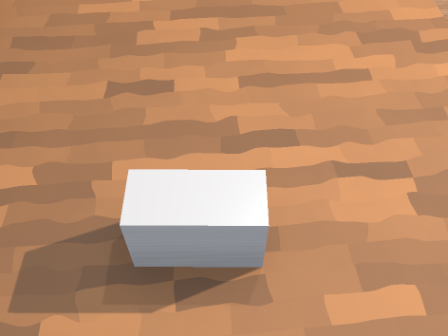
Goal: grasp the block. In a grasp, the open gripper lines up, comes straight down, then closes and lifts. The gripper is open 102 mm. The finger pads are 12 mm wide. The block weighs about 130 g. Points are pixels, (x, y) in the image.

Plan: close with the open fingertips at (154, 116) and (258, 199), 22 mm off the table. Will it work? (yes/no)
no
